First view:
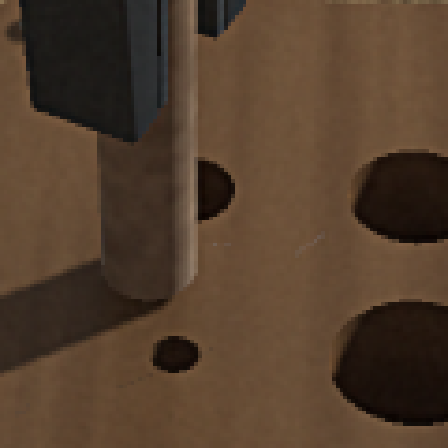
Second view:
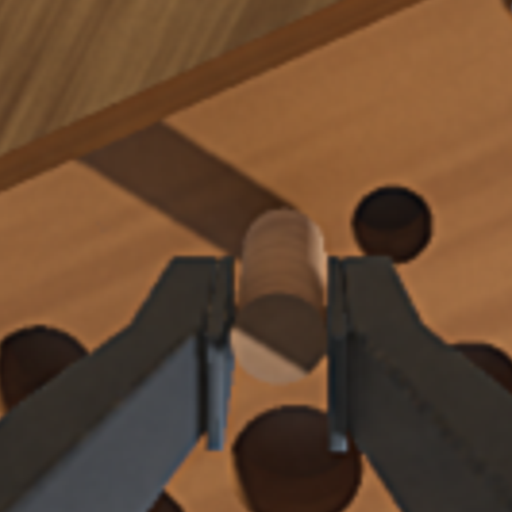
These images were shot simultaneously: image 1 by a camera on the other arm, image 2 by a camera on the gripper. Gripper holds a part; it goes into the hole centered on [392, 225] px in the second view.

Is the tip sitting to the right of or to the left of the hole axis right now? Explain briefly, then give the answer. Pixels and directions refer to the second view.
Tip at (284, 247), hole at (392, 225)
Gap along the axis ≈ 1.2 mm
Pushed straight in, it lands at (284, 245)
Its miss has a component of 107.8 px to the left
Scale that way ≈ 8.6 px/mm
Offset = 107.8 / 8.6 = 12.5 mm
Final answer: Left
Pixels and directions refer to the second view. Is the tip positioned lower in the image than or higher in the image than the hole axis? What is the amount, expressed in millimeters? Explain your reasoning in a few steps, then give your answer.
Tip at (284, 247), hole at (392, 225)
Gap along the axis ≈ 1.2 mm
Pushed straight in, it lands at (284, 245)
Its miss has a component of 19.7 px toward the bottom of the picture
Scale that way ≈ 8.3 px/mm
Offset = 19.7 / 8.3 = 2.4 mm
Final answer: 2.4 mm lower
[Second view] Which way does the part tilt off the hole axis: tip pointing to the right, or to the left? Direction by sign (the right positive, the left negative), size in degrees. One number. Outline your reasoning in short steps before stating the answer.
Tip at (284, 247)
30 mm back along its center line: (280, 320)
If it were straight, that would be at (276, 320)
The difference has a component of 3.7 px to the right
At about 10.07 px/mm, that's 3.7 / 10.07 = 0.4 mm
Its tail end leans asin(0.4 / 30) = 1° that way, so its tip points to the left
Final answer: -1
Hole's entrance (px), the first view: (187, 189)
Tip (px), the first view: (149, 266)
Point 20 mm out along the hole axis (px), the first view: (184, 34)
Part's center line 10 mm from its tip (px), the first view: (147, 190)
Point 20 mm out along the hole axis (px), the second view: (398, 269)
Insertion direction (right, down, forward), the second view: [0.01, -0.28, 0.96]
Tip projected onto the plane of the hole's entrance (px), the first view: (149, 275)
